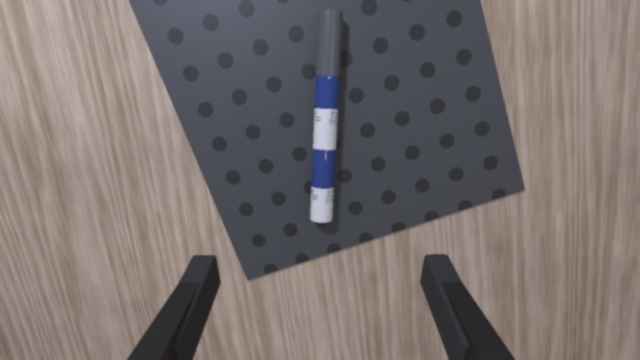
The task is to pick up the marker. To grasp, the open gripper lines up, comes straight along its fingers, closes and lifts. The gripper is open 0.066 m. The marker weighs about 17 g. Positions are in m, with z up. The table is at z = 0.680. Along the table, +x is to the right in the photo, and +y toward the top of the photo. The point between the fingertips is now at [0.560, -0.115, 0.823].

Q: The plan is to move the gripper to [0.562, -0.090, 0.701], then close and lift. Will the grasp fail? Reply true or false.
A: true

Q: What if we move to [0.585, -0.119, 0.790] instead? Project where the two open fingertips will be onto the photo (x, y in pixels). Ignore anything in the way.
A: [301, 244] and [457, 243]

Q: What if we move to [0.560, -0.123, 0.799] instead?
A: [237, 261] and [402, 260]
